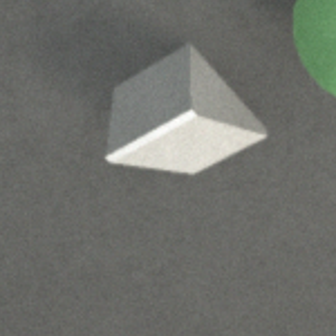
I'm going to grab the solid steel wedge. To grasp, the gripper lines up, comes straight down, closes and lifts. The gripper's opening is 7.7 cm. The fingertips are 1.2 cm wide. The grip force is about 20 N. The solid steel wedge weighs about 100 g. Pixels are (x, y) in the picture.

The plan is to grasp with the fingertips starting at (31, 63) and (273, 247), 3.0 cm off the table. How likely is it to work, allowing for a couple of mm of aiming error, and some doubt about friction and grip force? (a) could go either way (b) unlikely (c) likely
b
